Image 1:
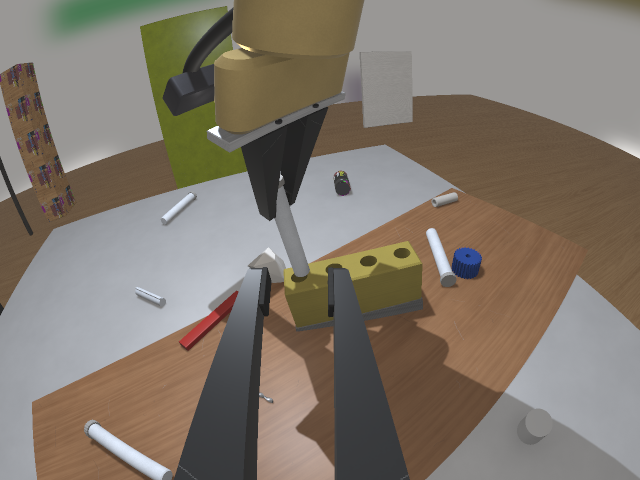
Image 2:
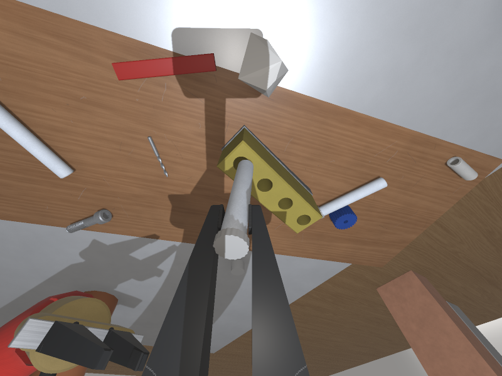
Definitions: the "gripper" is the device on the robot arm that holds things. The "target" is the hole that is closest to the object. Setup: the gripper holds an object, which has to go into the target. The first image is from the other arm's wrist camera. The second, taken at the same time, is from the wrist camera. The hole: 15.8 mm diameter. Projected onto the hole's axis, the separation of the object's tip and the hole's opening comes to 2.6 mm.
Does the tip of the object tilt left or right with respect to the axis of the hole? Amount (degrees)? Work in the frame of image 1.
right, 2.3 deg
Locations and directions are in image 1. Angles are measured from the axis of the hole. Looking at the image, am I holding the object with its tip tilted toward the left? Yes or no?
No
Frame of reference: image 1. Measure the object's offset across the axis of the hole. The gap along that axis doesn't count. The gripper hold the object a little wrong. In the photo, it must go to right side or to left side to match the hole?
Left side
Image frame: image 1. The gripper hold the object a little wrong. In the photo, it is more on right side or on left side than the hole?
Right side
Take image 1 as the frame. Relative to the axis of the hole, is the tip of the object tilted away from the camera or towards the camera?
away
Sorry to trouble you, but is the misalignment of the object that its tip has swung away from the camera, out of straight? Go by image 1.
Yes
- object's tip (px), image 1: (302, 272)
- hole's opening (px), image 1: (299, 276)
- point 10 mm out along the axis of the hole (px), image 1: (296, 268)
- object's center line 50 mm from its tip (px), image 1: (287, 228)
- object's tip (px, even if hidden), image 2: (245, 166)
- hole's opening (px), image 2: (241, 164)
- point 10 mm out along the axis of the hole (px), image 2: (240, 168)
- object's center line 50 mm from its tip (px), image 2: (240, 196)
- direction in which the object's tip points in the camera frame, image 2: [0.05, -0.52, 0.85]
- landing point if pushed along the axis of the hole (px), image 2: (245, 165)
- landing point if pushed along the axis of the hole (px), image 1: (302, 274)
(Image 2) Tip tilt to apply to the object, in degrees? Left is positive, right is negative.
+3.1°
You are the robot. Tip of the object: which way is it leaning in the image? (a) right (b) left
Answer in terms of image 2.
a
